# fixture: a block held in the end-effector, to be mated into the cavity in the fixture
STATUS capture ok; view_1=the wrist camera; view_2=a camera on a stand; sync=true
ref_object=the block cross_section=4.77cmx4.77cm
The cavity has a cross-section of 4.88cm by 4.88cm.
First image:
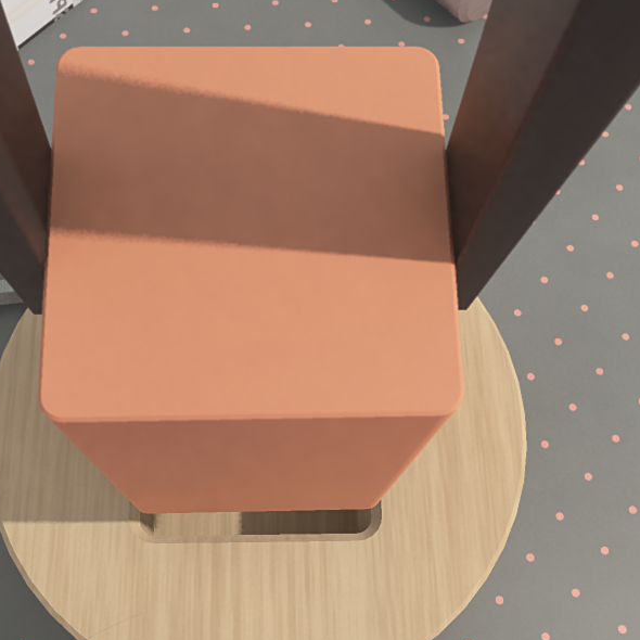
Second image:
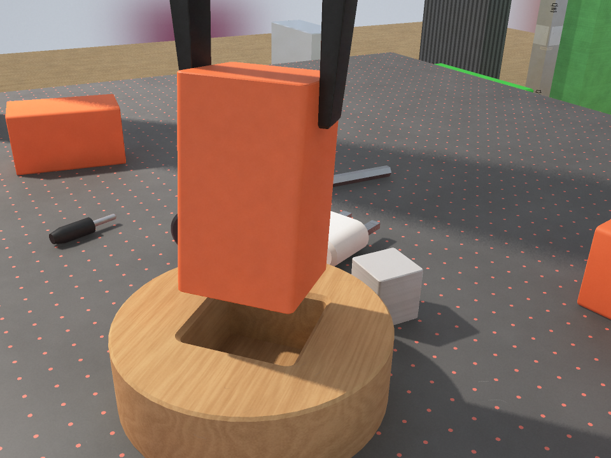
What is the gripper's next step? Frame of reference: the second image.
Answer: Tilt the block's top 3° left and 6° towards the camera, pivoting on its tip. Then guide it straight in.
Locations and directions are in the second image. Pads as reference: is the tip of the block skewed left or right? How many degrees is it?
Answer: 0°
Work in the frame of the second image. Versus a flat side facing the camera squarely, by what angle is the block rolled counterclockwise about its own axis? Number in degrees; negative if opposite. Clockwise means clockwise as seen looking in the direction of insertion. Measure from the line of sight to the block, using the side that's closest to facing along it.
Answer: -21
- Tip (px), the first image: [256, 391]
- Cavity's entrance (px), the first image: [255, 421]
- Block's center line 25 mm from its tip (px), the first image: [255, 356]
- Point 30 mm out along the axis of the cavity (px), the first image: [255, 368]
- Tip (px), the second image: [255, 278]
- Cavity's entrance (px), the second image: [256, 317]
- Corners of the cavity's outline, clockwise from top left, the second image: [228, 278], [328, 298], [291, 364], [176, 337]
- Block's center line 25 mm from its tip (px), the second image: [258, 221]
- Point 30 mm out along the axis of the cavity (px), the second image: [255, 255]
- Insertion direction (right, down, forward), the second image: [-0.02, 0.89, 0.45]
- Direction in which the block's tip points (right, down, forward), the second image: [-0.07, 0.94, 0.34]
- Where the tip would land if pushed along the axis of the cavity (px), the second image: [256, 316]
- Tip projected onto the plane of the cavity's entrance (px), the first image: [256, 422]
